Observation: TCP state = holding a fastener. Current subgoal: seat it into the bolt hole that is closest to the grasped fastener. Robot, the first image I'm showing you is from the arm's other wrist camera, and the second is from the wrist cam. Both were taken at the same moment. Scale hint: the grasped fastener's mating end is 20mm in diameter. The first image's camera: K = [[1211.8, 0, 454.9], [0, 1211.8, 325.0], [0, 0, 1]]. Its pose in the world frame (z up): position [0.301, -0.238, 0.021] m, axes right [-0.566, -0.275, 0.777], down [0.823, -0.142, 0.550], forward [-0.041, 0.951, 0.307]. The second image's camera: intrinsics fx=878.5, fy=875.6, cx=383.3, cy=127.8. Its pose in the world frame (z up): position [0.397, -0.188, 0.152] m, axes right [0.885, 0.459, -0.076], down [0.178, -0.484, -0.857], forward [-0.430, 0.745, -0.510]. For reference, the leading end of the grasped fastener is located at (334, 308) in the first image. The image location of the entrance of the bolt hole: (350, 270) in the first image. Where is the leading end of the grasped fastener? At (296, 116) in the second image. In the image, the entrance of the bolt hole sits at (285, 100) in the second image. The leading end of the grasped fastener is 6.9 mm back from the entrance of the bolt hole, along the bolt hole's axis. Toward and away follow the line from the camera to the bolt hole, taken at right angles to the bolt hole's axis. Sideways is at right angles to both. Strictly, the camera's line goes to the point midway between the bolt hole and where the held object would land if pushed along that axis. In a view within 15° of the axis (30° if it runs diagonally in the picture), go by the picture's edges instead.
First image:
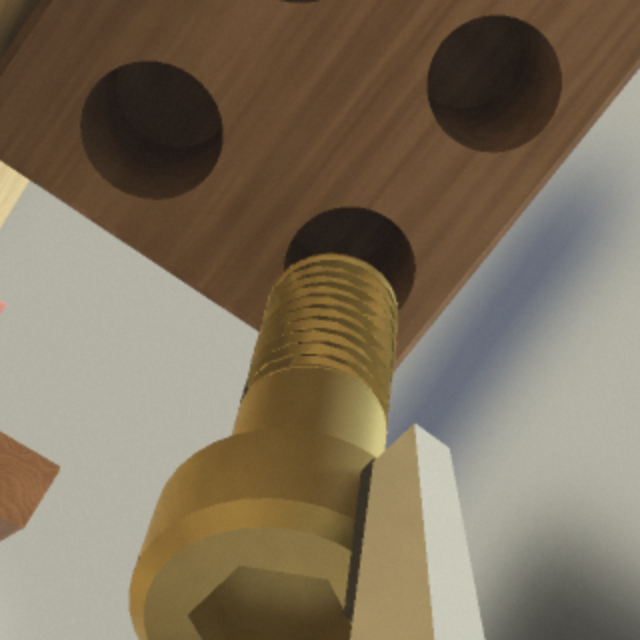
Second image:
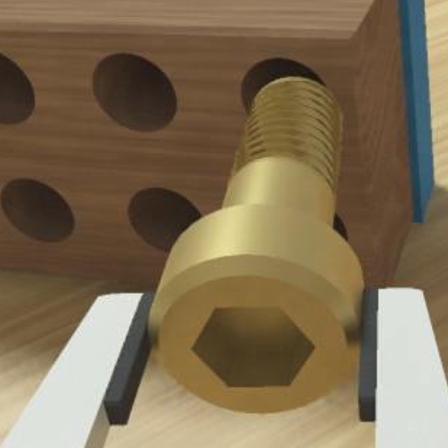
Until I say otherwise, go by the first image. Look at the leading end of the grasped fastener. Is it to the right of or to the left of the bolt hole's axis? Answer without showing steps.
Left
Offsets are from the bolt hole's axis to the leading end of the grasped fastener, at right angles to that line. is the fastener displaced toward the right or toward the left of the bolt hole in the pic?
toward the left
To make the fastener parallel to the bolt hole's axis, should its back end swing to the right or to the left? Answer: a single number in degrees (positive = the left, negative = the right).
-7.9
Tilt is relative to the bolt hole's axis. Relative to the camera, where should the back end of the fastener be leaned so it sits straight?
Toward the camera
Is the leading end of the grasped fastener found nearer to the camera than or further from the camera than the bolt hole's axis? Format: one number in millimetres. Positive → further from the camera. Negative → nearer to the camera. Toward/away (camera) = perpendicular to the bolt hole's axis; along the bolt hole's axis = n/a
3.5
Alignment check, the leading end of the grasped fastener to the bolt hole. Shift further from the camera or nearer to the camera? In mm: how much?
3.5 mm nearer
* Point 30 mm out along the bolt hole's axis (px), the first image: (359, 339)
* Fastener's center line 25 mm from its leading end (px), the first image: (317, 400)
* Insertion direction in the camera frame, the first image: [-0.12, -0.35, 0.93]
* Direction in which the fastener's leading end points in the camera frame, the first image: [0.01, -0.51, 0.86]
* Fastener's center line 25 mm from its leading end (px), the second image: (284, 183)
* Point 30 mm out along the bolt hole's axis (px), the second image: (236, 177)
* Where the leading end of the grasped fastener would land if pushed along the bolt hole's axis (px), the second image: (306, 100)
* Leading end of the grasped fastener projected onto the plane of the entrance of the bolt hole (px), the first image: (333, 293)
